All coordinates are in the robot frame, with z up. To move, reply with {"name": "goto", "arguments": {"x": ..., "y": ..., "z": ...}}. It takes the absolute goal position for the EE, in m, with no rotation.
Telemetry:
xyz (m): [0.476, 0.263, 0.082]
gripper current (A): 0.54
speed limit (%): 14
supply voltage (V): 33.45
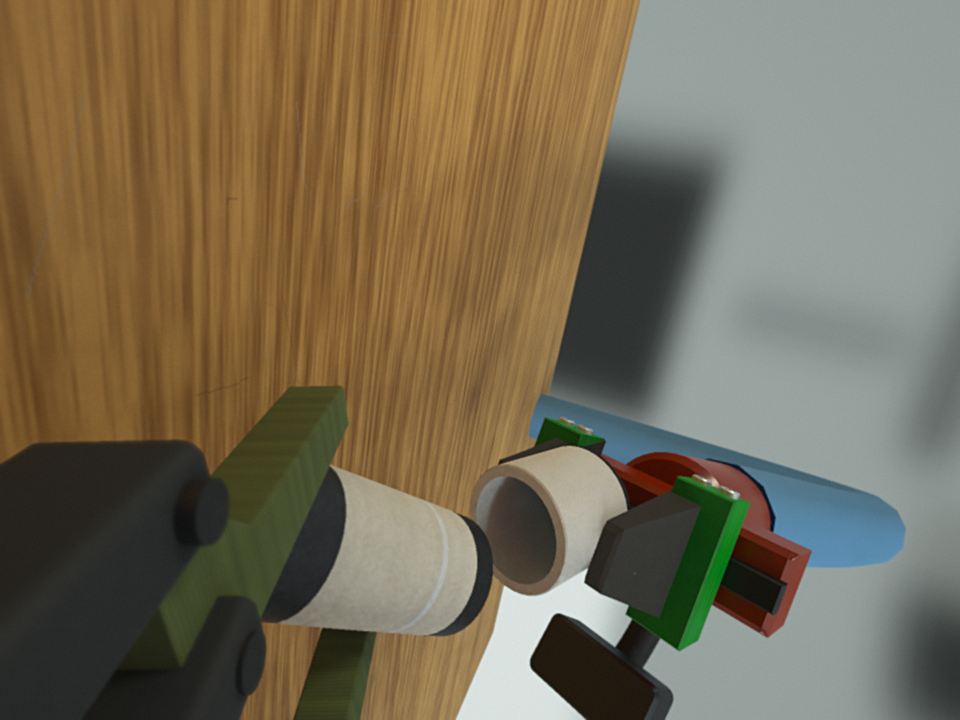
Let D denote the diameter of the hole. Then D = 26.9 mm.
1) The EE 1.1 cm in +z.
{"name": "goto", "arguments": {"x": 0.476, "y": 0.263, "z": 0.093}}
